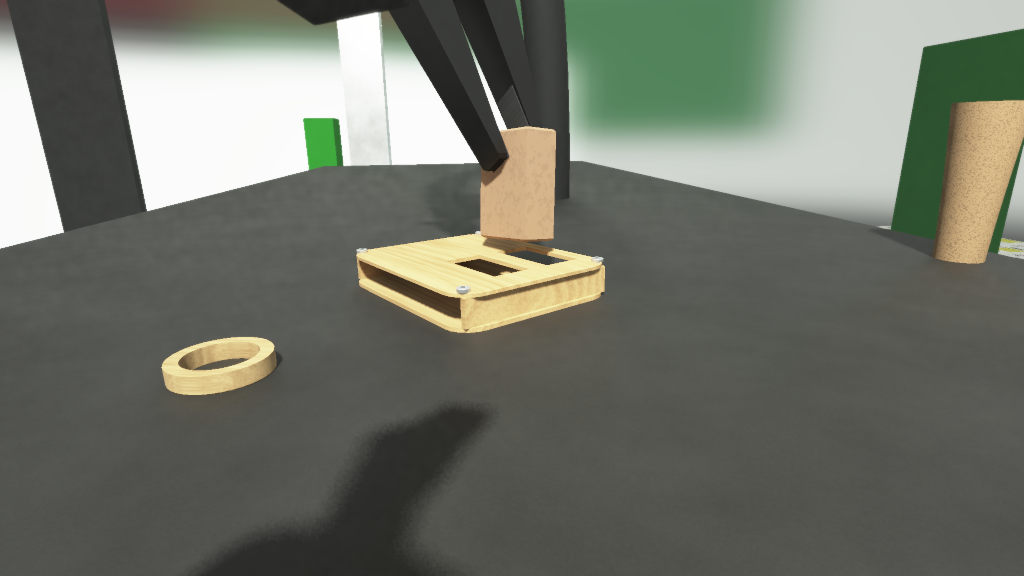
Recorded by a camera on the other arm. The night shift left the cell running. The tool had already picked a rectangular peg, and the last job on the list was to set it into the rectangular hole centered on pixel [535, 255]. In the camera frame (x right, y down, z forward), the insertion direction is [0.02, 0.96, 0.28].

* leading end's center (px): [515, 238]
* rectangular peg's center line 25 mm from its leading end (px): [516, 192]
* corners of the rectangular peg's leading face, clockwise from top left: [483, 237], [507, 236], [550, 240], [525, 241]
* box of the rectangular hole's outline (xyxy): [496, 246, 577, 265]
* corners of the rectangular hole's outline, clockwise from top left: [496, 251], [525, 246], [577, 258], [547, 265]
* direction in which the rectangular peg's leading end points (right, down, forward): [-0.01, 0.99, 0.16]
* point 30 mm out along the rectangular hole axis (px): [535, 198]
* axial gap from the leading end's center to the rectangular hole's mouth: 6.8 mm
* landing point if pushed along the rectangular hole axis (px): [515, 251]
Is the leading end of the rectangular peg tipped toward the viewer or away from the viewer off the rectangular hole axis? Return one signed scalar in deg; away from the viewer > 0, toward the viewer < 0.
-7
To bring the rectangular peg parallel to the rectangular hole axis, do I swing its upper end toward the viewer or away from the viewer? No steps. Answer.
toward
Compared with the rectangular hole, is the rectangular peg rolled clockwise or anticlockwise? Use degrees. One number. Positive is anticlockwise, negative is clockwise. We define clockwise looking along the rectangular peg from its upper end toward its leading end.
0
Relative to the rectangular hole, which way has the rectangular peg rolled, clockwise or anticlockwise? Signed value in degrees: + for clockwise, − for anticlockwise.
0
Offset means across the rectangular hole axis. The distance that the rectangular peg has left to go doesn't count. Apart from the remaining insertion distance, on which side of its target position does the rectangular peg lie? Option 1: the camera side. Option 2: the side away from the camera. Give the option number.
2
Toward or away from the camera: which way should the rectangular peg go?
Toward the camera
